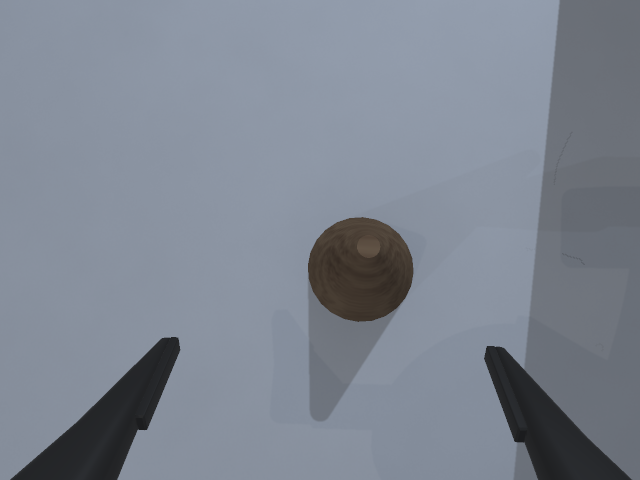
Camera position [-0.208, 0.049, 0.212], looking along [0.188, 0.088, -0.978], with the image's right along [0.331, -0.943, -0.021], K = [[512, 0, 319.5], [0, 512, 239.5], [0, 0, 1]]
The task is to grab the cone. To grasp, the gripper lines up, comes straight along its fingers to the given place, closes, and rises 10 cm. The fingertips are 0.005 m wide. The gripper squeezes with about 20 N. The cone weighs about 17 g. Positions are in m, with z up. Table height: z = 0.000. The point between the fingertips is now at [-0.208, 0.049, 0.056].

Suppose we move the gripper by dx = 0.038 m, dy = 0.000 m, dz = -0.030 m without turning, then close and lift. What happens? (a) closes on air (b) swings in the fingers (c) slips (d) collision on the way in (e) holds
e

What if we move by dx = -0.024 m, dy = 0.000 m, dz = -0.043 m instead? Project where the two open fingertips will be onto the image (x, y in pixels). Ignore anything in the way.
[189, 404] and [433, 412]
